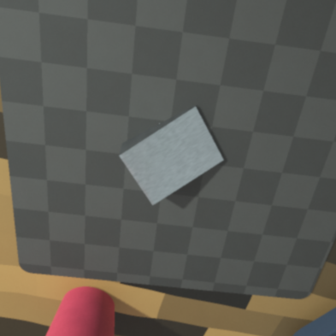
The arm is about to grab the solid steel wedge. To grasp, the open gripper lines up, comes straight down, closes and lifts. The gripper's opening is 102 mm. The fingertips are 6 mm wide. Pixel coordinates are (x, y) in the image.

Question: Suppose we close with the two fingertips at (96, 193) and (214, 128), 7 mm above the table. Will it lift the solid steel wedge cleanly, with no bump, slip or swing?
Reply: No
